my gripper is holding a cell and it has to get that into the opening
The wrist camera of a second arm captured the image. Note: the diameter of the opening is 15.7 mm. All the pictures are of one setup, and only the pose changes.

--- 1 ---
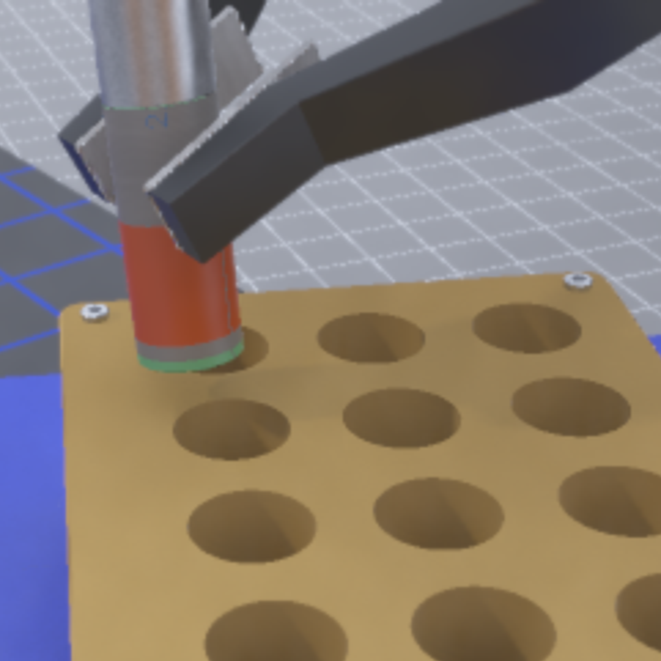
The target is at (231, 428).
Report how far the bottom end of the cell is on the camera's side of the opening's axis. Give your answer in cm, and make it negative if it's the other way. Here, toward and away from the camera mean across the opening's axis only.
-0.82
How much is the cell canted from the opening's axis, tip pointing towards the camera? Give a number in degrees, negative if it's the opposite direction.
+8
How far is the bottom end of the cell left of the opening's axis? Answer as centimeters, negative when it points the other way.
+0.53
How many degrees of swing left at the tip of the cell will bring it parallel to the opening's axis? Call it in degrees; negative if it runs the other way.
+6

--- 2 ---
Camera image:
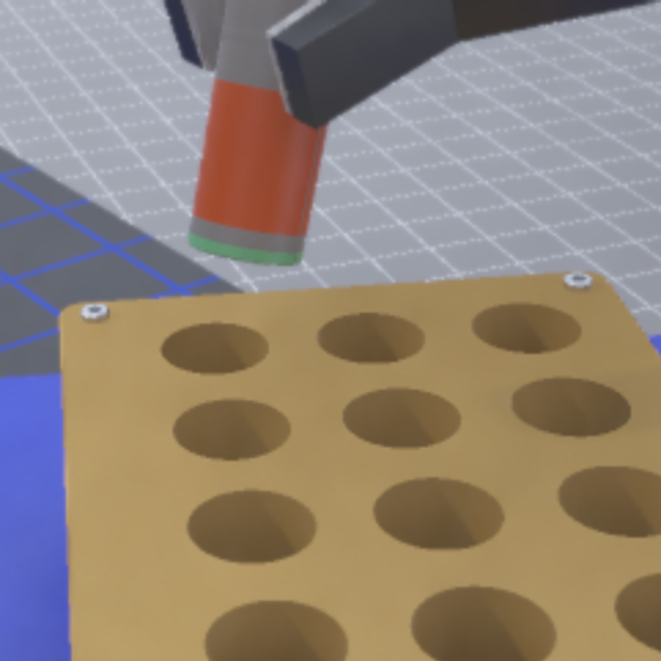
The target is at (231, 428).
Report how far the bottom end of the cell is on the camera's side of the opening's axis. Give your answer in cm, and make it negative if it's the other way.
-0.11
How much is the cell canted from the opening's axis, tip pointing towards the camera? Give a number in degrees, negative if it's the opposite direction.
+16
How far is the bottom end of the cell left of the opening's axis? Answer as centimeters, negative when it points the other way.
-0.16
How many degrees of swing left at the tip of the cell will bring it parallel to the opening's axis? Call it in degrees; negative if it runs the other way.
-10

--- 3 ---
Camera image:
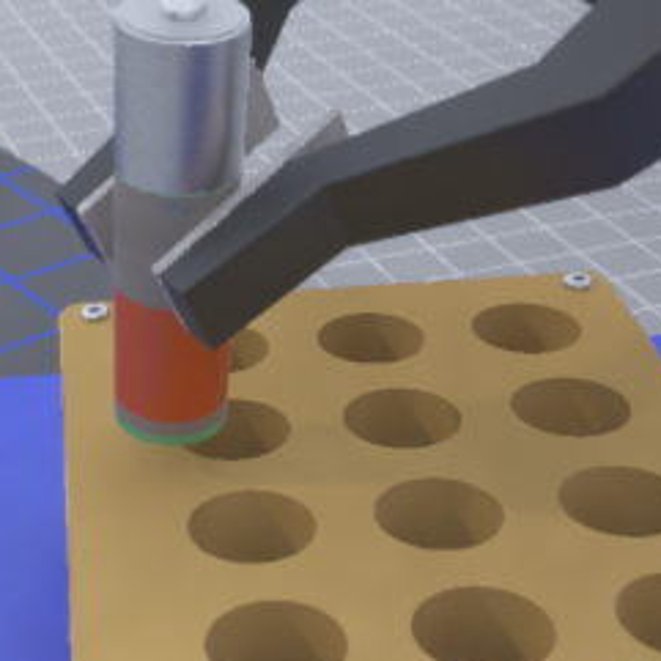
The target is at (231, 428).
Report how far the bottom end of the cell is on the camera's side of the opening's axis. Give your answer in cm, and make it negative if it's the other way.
+0.65
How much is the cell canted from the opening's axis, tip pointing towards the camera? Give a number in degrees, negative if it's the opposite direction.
-5
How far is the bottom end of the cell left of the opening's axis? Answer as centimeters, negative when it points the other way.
+0.80
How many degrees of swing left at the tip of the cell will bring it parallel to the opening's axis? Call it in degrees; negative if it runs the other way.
-3

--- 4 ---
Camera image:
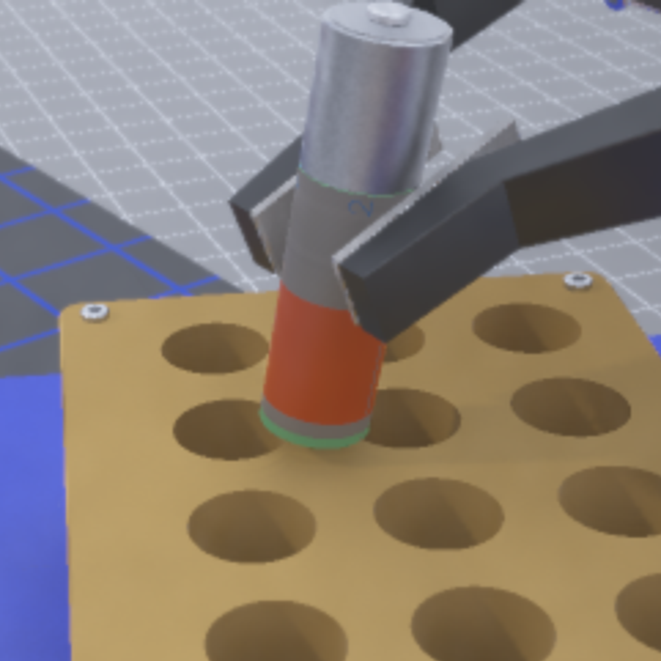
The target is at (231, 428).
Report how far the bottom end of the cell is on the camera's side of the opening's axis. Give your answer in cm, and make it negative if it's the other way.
+0.25
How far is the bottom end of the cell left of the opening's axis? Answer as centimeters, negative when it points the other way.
-1.07
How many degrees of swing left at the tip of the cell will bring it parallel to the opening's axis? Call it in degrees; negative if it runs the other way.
-7

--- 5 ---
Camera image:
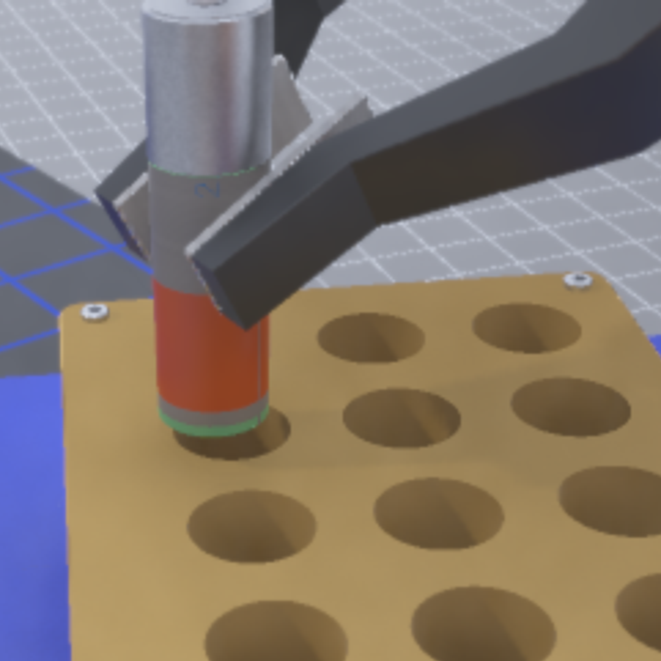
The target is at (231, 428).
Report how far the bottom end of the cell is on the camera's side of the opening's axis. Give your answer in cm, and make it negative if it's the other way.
+0.34
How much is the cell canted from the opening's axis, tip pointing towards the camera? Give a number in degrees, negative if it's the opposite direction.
+1
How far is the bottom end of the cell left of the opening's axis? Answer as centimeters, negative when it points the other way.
+0.24
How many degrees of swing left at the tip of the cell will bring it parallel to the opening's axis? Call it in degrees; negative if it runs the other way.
0
